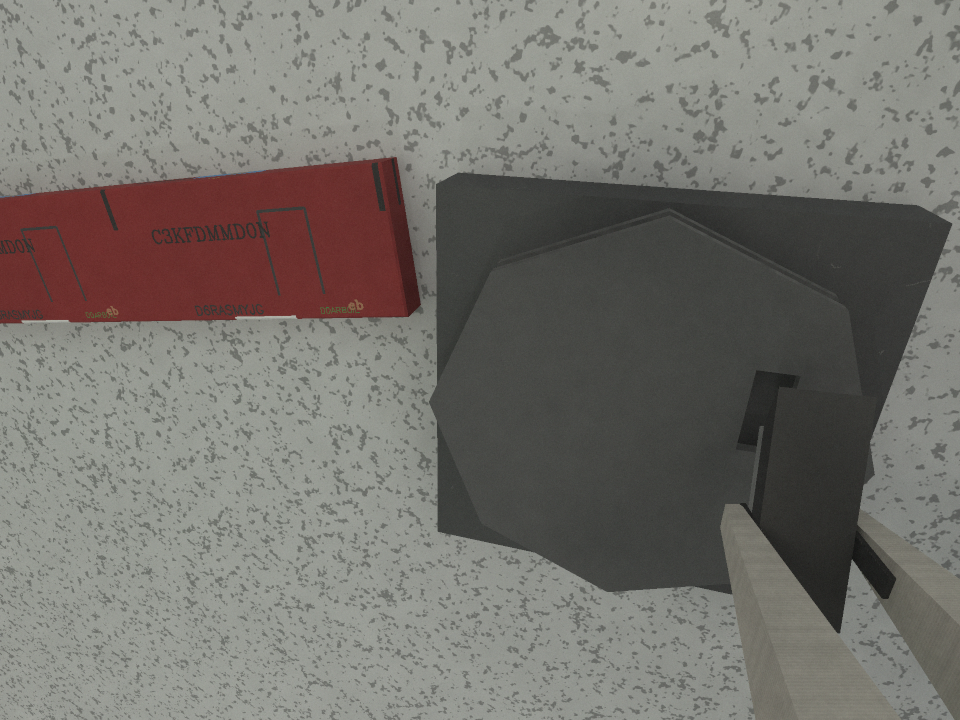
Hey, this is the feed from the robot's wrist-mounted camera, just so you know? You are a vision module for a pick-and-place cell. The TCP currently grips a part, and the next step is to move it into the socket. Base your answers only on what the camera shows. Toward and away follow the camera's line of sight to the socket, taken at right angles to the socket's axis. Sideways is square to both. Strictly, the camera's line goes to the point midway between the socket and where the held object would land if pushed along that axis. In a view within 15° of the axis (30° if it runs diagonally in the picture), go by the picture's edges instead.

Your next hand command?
Swing the part's rear end 9 deg to the left and 19 deg away from the viewer, pivoting on its leading end. Move the part 2.6 mm to the right and 7.2 mm toward the viewer. Then slide it straight in.
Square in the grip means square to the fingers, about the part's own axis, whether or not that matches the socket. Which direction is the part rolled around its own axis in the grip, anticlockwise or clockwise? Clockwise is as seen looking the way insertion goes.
clockwise
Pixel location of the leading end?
[769, 468]
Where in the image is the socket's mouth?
[766, 414]
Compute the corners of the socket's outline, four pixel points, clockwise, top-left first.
[756, 370], [800, 376], [776, 456], [735, 449]
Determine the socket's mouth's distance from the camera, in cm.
14.8 cm
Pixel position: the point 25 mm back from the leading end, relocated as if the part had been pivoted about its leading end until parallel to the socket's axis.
[791, 550]
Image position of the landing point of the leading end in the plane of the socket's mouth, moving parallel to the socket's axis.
[762, 443]
